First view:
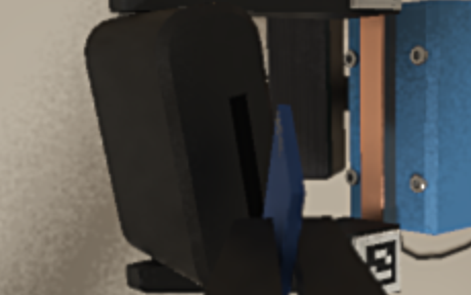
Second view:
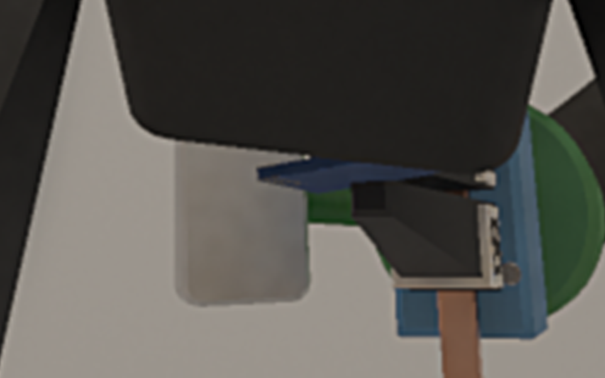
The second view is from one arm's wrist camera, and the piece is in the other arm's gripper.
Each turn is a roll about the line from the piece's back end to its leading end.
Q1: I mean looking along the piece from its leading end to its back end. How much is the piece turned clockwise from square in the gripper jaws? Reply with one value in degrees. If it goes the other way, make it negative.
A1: -8

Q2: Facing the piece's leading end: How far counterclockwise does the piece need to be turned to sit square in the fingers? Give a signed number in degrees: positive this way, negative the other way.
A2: -8

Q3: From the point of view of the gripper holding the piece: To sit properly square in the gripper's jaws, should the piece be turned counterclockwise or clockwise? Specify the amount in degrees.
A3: Counterclockwise, 8°
